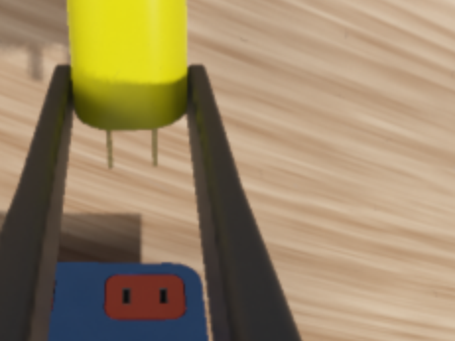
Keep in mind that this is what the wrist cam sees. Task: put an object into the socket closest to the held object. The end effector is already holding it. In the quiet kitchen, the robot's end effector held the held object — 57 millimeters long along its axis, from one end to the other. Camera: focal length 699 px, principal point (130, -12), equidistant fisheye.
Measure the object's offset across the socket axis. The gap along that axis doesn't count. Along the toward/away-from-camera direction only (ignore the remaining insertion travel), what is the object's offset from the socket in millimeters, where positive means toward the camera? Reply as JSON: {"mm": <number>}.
{"mm": 3.0}
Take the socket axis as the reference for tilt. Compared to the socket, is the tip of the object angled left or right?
Right.
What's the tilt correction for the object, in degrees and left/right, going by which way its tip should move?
2° left
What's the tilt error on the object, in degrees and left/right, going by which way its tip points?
2° right
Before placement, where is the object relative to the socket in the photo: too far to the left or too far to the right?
It's too far to the left.
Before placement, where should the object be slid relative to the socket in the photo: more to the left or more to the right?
It should be slid more to the right.
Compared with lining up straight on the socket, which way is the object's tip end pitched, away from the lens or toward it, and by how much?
Toward the lens, 4°
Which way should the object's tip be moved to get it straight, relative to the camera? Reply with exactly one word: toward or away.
away
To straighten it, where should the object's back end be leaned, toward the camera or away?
It should be leaned toward the camera.
